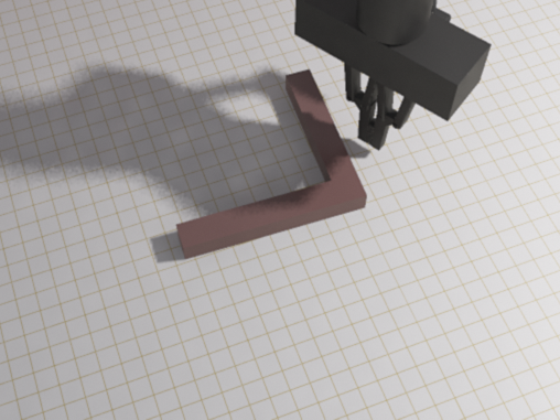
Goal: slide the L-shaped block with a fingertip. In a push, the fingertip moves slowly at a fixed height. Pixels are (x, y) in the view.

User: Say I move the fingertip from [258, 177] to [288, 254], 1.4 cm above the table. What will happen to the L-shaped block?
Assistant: It slides, and turns counterclockwise by about 25° (seen from above).
